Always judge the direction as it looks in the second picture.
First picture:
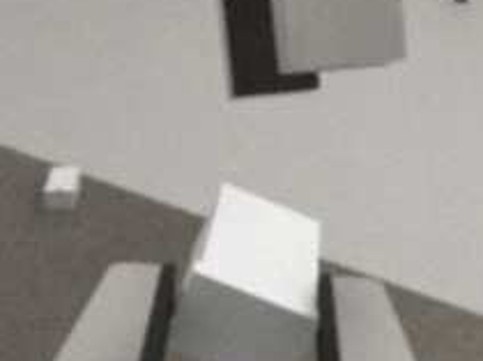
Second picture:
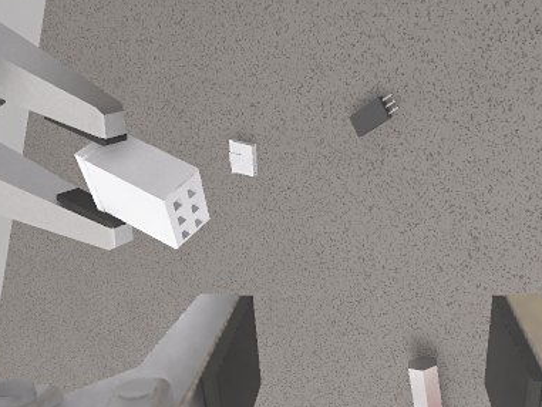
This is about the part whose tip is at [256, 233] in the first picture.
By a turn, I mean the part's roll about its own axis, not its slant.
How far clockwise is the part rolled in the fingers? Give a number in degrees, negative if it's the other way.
-19
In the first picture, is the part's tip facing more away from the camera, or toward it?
away
